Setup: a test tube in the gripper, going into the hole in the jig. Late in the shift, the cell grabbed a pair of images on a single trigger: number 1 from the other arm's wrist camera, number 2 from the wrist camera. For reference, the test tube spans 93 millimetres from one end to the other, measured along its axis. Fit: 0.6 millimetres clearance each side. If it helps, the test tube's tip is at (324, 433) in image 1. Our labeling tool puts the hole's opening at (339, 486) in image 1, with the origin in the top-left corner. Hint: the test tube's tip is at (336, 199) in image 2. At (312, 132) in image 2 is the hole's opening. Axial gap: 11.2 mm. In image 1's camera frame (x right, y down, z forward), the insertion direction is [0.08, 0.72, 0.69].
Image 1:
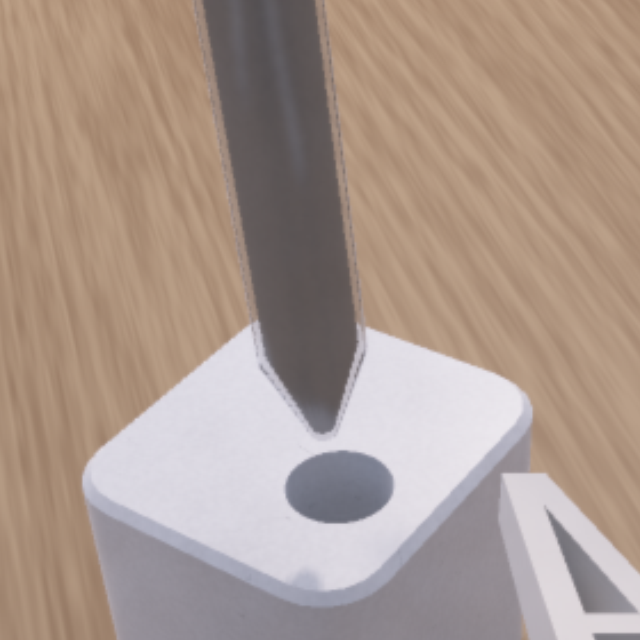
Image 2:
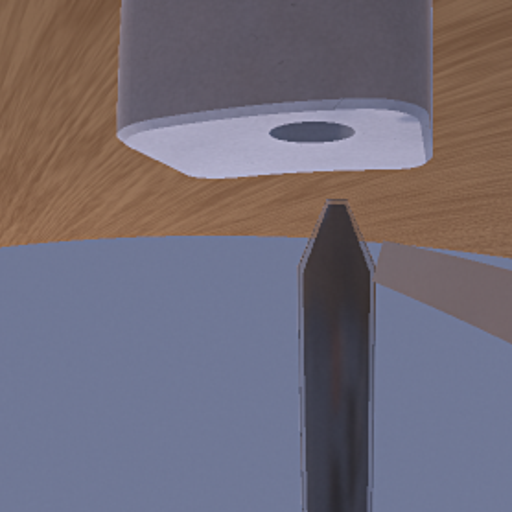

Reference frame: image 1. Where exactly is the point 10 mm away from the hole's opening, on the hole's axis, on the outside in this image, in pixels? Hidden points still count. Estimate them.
(334, 418)
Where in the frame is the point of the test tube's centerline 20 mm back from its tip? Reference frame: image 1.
(299, 269)
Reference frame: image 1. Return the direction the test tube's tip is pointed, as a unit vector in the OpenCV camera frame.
[0.14, 0.76, 0.63]
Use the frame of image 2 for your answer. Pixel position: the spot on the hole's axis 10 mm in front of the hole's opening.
(312, 194)
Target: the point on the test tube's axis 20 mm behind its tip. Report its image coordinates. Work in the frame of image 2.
(336, 330)
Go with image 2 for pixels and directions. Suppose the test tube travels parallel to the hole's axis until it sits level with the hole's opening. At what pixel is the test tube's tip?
(336, 128)
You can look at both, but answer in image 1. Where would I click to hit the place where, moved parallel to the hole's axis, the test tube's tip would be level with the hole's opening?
(330, 509)
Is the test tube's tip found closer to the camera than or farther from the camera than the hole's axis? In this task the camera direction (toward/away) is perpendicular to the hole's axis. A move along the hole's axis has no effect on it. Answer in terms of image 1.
closer
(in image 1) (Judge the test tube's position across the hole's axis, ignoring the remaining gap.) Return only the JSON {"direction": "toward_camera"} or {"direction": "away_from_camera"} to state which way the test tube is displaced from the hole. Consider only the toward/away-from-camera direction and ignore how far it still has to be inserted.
{"direction": "toward_camera"}
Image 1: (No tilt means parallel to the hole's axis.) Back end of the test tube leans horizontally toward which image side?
Left
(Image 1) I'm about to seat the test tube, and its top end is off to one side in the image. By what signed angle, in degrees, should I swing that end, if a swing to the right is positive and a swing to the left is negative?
3°
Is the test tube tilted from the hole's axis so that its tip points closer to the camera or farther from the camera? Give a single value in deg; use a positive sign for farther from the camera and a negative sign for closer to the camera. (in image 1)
-4
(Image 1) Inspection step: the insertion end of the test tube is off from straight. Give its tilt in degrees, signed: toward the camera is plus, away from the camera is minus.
4°
